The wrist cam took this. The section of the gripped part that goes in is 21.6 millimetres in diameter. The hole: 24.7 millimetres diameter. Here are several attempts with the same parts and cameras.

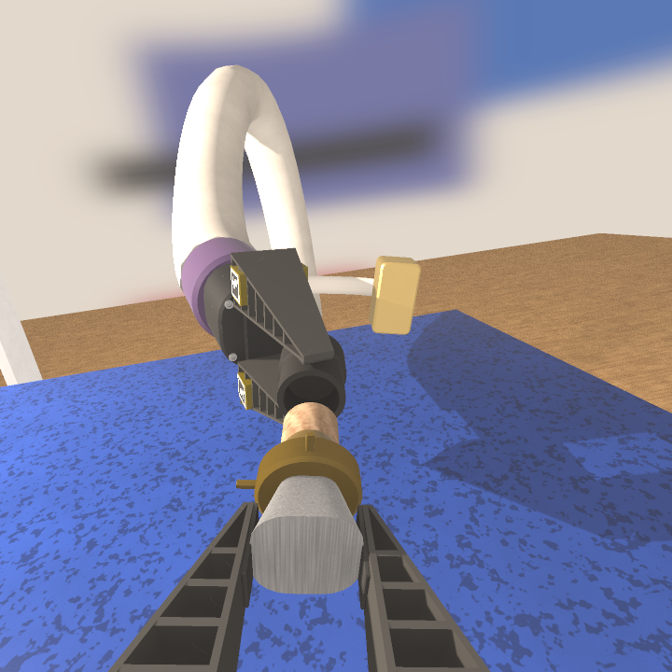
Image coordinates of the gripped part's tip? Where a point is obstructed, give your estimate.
(310, 423)
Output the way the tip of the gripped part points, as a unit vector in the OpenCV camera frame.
[-0.01, -0.44, 0.90]

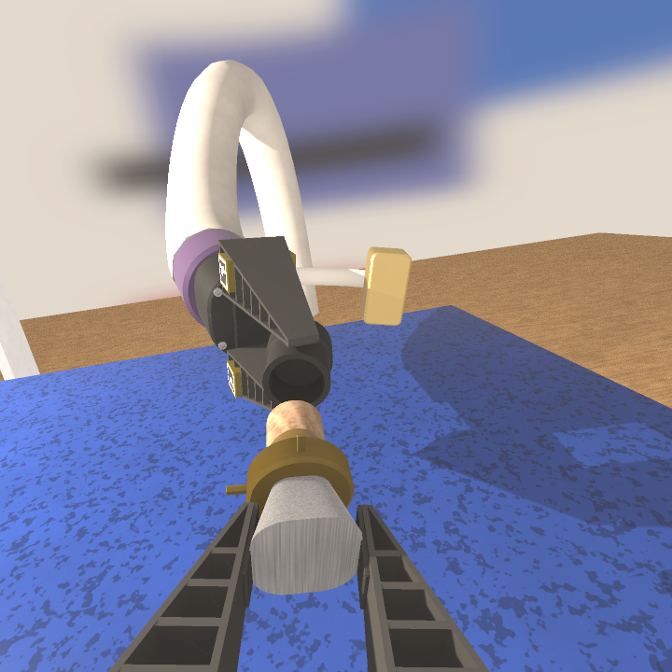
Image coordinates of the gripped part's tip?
(294, 421)
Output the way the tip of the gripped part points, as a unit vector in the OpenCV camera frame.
[-0.13, -0.46, 0.88]

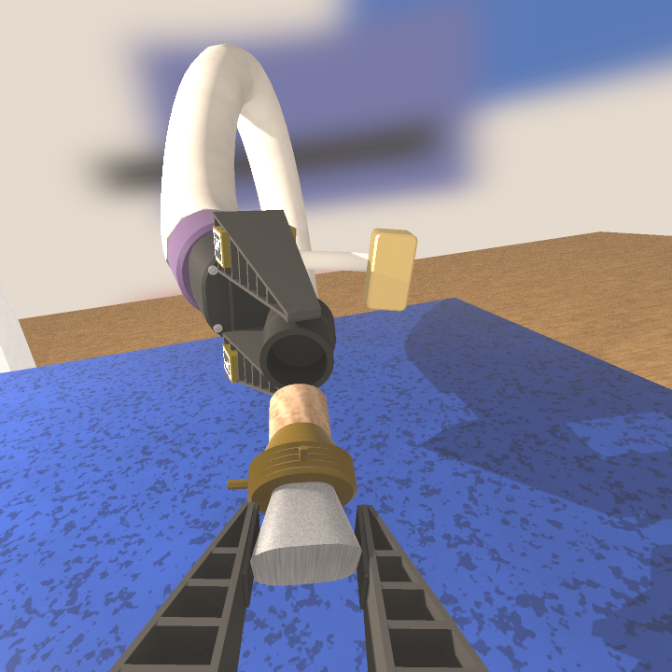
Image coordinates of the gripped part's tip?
(298, 401)
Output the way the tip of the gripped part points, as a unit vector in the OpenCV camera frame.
[-0.09, -0.68, 0.73]

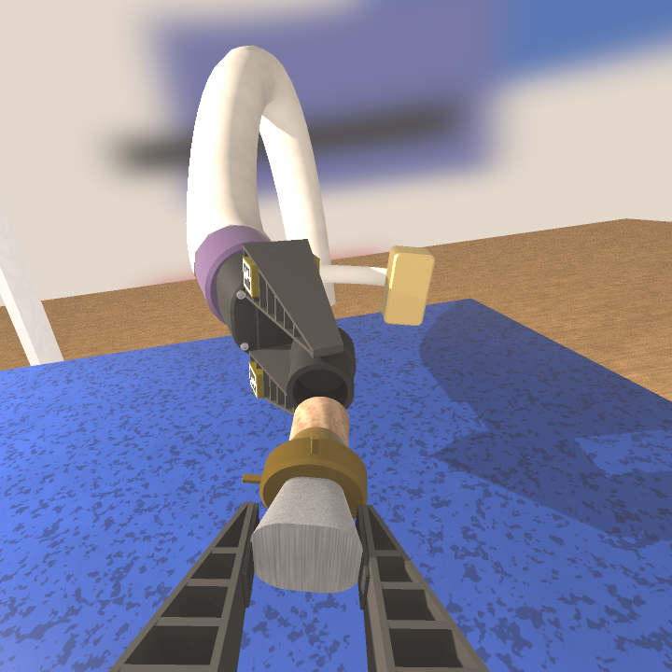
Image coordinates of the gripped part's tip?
(321, 416)
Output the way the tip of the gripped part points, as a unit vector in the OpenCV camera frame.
[0.07, -0.51, 0.86]

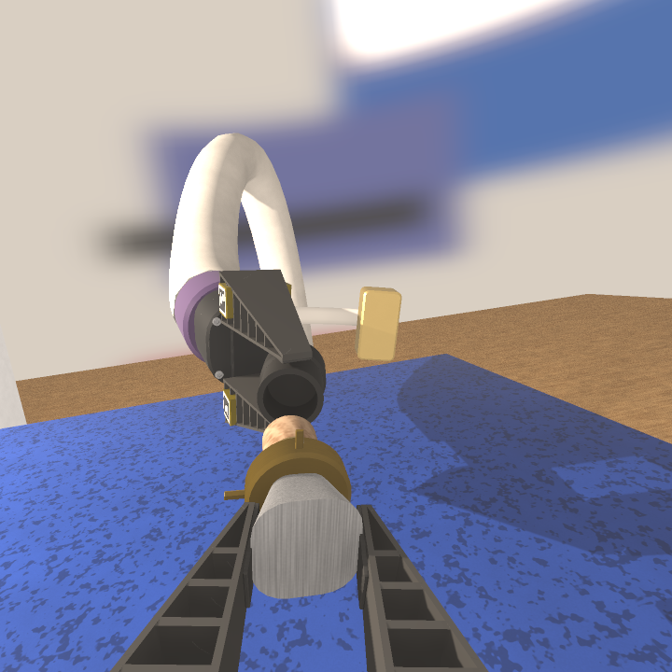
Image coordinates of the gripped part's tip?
(289, 438)
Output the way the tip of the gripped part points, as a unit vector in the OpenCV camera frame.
[-0.17, -0.28, 0.94]

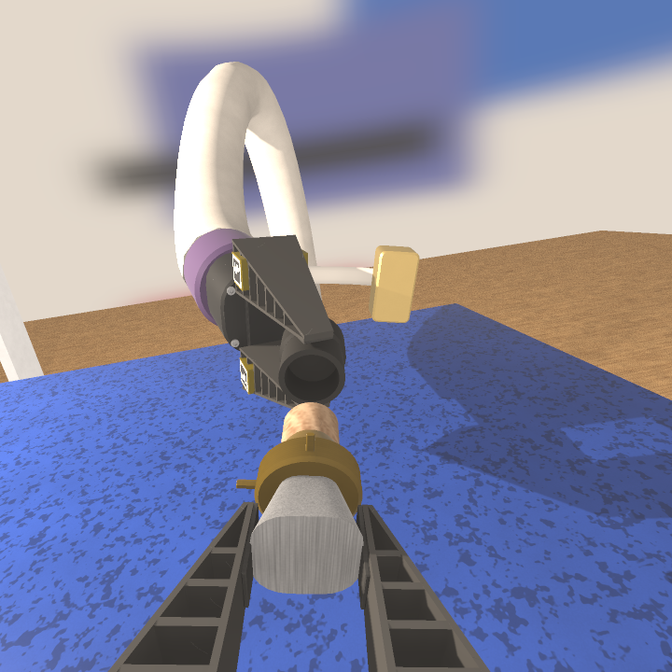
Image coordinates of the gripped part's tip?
(311, 423)
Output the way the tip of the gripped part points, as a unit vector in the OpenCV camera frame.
[-0.01, -0.44, 0.90]

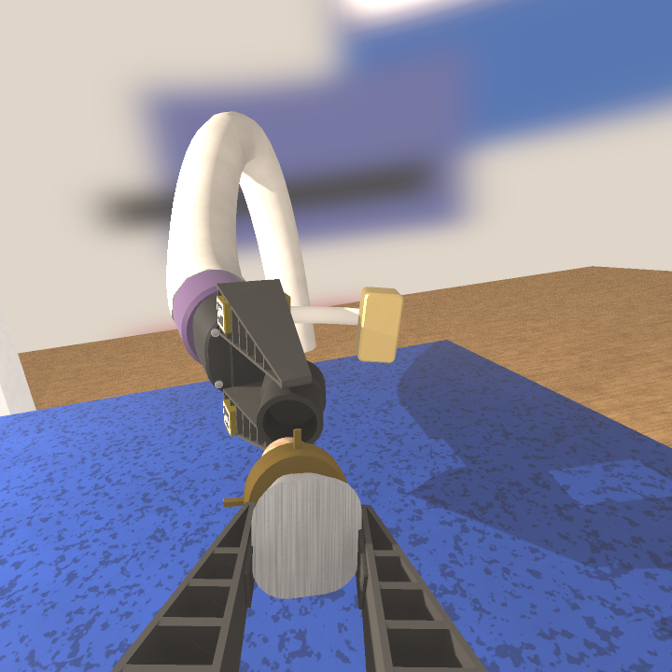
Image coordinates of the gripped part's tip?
(286, 462)
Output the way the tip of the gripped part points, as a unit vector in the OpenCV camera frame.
[-0.19, -0.04, 0.98]

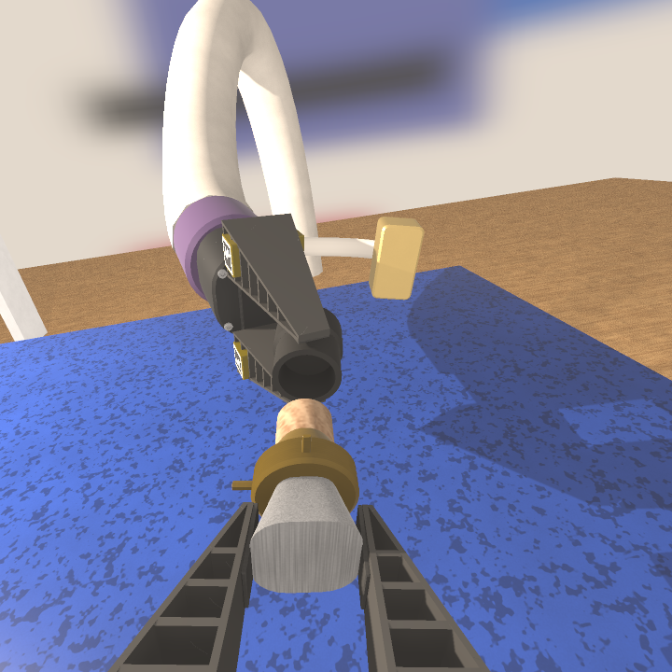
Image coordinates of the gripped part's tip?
(304, 419)
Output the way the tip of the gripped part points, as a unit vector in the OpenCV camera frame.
[-0.05, -0.49, 0.87]
